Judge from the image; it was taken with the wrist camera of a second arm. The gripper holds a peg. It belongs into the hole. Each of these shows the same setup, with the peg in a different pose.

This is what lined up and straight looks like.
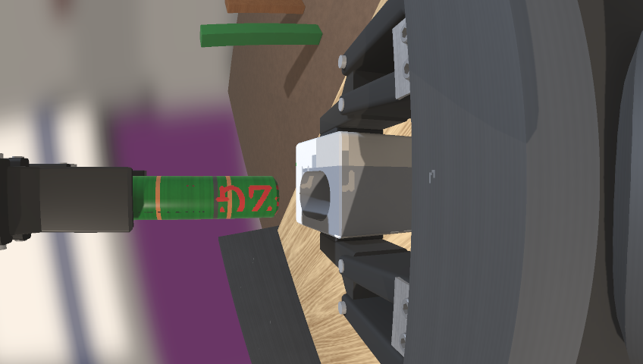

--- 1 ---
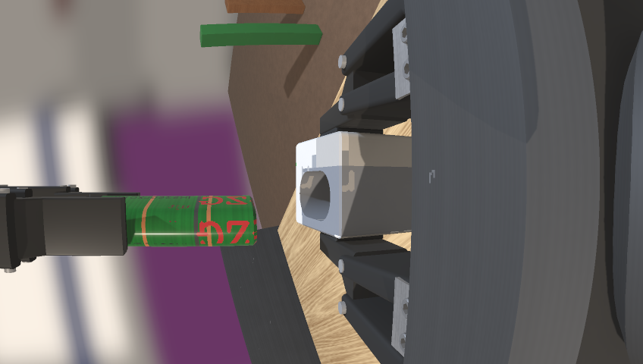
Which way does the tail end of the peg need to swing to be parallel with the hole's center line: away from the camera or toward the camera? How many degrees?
Toward, 7°

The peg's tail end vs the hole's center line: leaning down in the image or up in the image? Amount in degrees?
0°

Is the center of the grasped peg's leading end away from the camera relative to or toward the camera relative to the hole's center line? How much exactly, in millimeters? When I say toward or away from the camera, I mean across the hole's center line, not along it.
Away, 7.3 mm

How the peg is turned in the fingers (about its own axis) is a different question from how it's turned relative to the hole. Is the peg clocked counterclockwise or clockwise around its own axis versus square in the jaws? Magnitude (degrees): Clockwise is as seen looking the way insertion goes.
Clockwise, 13°

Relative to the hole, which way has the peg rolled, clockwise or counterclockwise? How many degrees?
Clockwise, 13°

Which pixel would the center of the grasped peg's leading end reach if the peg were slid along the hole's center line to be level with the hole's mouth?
(307, 217)

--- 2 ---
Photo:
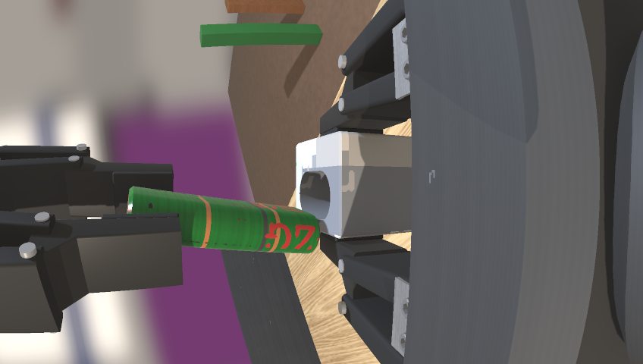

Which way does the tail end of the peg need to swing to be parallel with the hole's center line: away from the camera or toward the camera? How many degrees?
Away, 11°

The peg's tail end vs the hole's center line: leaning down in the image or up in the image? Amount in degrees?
Up, 7°

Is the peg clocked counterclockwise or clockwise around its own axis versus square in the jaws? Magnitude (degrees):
Counterclockwise, 18°

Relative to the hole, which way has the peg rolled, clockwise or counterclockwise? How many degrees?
Clockwise, 6°

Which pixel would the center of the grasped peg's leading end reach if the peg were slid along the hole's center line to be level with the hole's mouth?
(314, 228)

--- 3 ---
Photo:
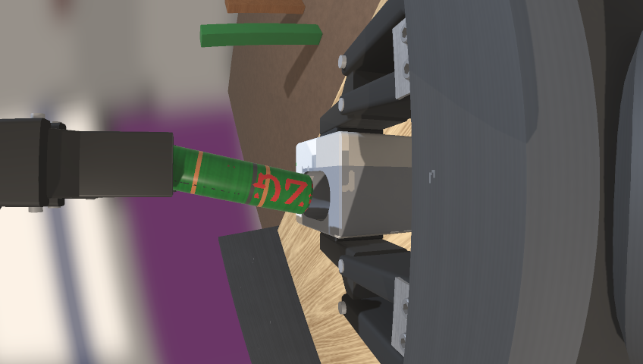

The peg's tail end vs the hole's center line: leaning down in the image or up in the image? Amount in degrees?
Up, 12°

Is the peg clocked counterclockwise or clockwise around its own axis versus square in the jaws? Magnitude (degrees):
0°

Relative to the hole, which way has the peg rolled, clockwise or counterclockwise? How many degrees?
0°

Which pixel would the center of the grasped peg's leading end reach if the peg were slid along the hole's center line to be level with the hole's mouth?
(313, 193)

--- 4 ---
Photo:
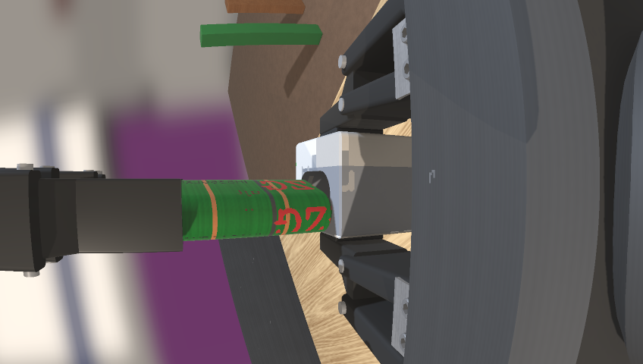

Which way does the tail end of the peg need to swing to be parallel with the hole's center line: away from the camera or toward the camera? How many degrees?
Away, 7°

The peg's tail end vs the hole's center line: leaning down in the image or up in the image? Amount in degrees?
Down, 1°

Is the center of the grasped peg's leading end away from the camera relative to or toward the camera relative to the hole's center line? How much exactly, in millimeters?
Toward, 5.4 mm

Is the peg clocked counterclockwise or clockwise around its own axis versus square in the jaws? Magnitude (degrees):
Clockwise, 16°

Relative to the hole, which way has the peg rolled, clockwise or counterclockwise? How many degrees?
Clockwise, 16°

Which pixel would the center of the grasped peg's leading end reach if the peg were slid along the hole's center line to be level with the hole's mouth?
(318, 204)

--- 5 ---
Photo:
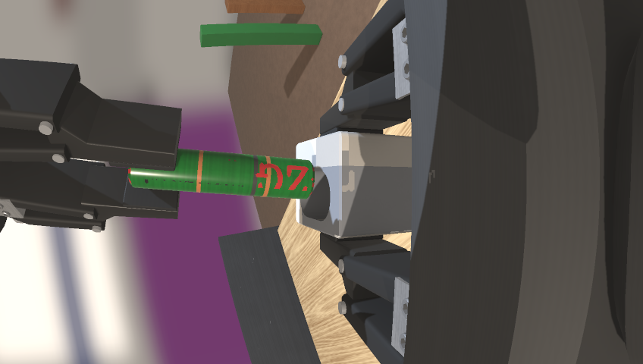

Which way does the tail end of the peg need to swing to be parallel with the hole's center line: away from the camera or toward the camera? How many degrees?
Toward, 2°

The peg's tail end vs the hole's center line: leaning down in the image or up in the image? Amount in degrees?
Up, 4°

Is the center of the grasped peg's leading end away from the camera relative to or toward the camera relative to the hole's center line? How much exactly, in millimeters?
Away, 2.1 mm

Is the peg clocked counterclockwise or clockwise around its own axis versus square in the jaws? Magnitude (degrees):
Clockwise, 29°

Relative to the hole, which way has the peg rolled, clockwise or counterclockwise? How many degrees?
Counterclockwise, 2°

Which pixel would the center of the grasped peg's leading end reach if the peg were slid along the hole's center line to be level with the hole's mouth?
(311, 180)

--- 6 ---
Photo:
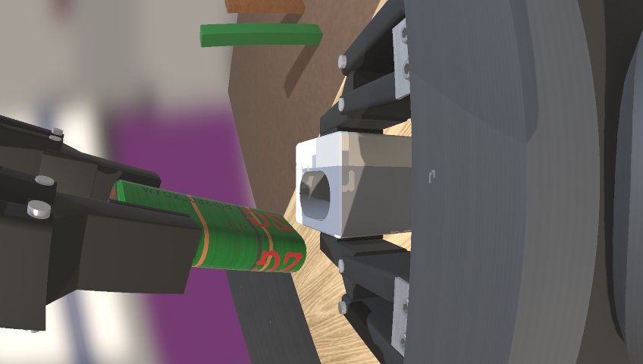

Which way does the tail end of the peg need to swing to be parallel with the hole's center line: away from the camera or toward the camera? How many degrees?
Away, 24°

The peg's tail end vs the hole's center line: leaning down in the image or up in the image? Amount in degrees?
Up, 9°

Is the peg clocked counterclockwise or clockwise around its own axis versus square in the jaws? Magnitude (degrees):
Clockwise, 10°

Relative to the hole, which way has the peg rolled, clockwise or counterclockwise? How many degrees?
Clockwise, 25°

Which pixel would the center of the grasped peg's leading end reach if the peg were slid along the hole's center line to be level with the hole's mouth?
(313, 239)
